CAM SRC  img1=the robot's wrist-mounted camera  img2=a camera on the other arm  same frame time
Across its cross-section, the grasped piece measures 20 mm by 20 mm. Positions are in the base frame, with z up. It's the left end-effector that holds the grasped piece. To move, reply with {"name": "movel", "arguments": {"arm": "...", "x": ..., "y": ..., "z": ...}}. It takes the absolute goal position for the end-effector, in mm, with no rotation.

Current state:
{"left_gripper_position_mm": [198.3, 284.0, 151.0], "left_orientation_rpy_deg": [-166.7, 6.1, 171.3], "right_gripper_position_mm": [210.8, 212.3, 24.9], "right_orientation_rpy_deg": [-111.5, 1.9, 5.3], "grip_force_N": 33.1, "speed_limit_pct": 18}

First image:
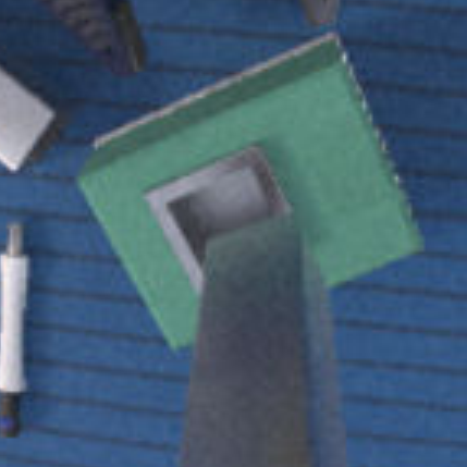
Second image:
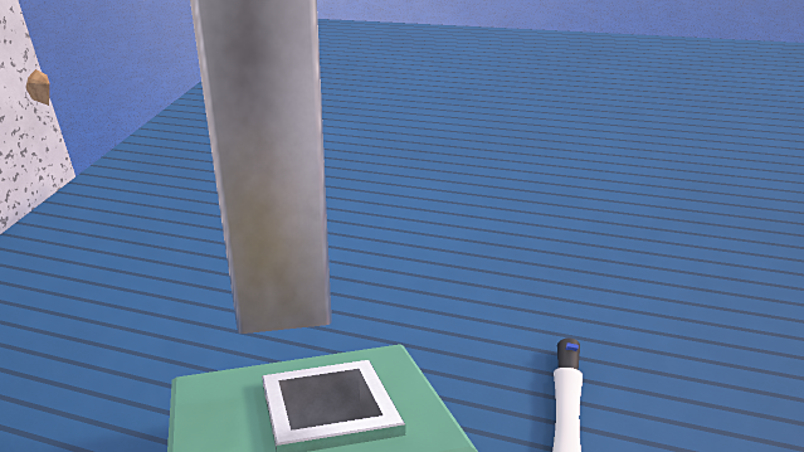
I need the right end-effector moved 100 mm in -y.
{"name": "movel", "arguments": {"arm": "right", "x": 210.8, "y": 112.3, "z": 24.9}}
